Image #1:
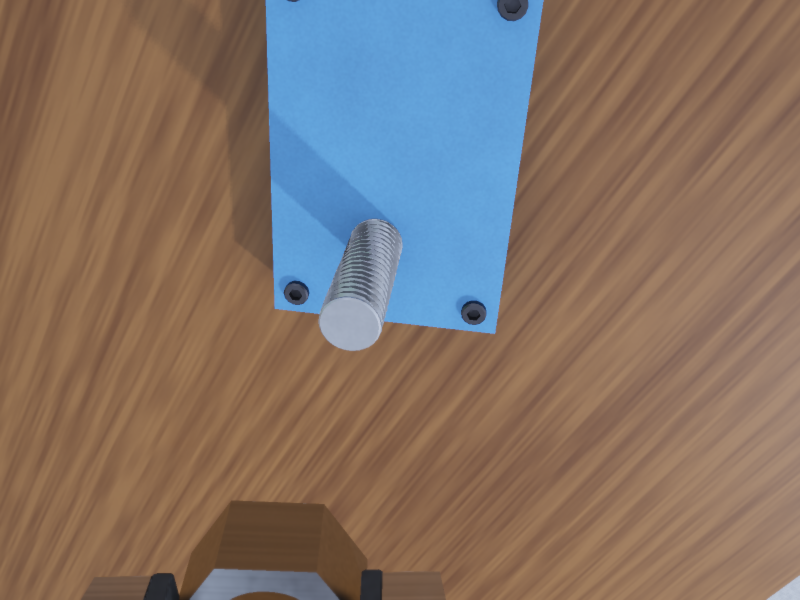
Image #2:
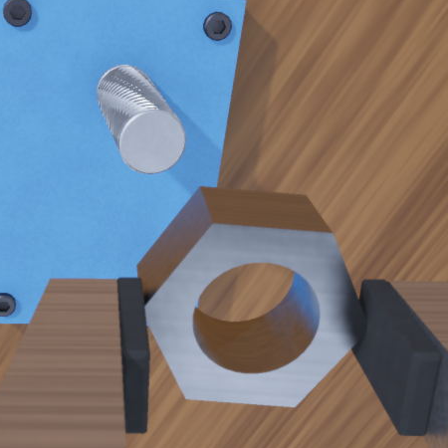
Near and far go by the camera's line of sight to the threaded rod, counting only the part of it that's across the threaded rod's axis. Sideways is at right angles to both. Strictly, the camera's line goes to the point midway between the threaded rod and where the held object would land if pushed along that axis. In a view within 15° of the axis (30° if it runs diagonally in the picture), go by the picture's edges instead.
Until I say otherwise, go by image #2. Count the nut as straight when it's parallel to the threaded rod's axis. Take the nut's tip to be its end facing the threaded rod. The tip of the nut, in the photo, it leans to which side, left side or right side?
right

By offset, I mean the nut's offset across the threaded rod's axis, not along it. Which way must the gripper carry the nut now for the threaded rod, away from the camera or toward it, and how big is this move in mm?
Away from the camera, 2 mm.

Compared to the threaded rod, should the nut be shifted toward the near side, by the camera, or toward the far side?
Toward the far side, 2 mm.

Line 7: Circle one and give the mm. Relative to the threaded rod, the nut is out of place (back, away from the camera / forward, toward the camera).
Forward, toward the camera, 2 mm

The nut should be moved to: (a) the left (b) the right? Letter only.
a

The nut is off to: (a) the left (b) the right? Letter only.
b

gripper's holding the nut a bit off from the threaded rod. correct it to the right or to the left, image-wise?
to the left

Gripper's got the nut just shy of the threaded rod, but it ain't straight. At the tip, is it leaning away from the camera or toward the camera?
Away
